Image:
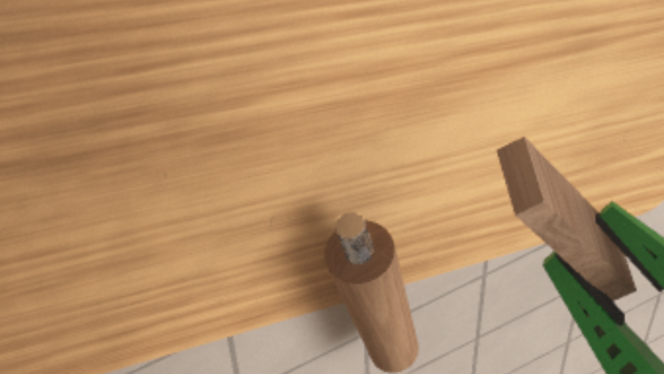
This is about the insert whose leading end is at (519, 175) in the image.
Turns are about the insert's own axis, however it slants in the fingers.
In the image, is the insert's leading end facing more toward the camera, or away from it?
Toward

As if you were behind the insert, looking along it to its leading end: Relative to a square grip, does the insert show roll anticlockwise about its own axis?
Yes

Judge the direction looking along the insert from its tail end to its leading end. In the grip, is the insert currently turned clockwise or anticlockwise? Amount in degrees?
Anticlockwise, 16 deg
